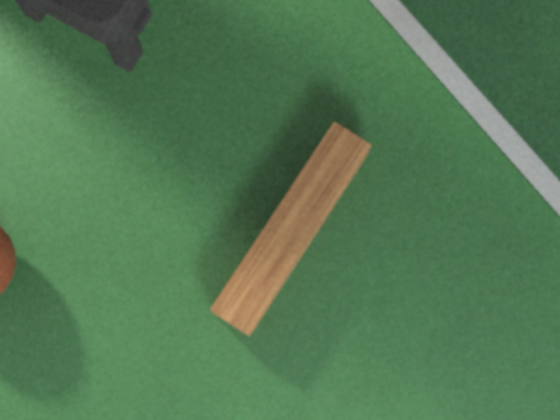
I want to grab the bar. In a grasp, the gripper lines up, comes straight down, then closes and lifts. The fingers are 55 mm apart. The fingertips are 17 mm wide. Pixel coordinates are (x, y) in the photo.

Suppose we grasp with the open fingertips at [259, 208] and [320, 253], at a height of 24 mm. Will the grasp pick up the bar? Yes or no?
Yes
